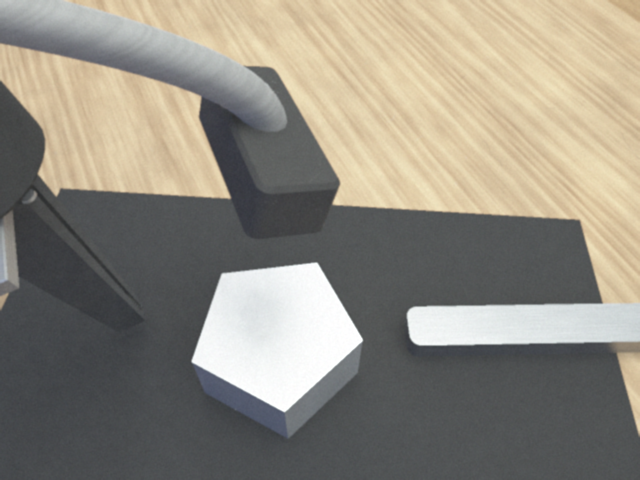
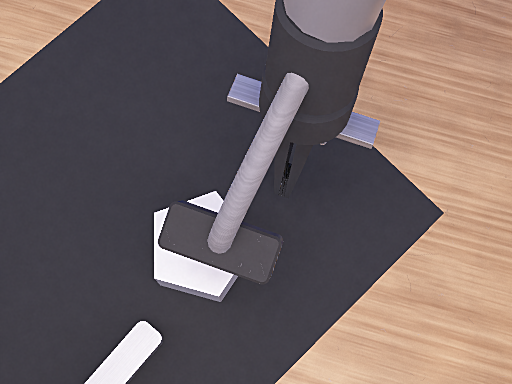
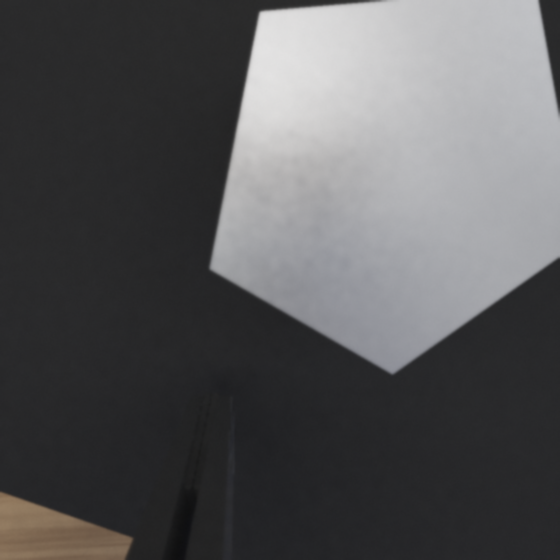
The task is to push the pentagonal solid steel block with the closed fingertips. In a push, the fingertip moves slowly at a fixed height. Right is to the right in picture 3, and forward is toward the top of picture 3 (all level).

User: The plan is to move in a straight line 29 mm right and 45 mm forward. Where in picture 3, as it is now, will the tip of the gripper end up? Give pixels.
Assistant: (318, 257)

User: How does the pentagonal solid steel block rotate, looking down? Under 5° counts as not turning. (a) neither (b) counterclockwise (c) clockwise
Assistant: a

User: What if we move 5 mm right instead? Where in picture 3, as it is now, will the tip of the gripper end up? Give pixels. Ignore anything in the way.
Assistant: (230, 408)

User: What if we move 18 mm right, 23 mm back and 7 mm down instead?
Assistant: (275, 454)

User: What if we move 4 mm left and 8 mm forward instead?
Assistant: (198, 383)
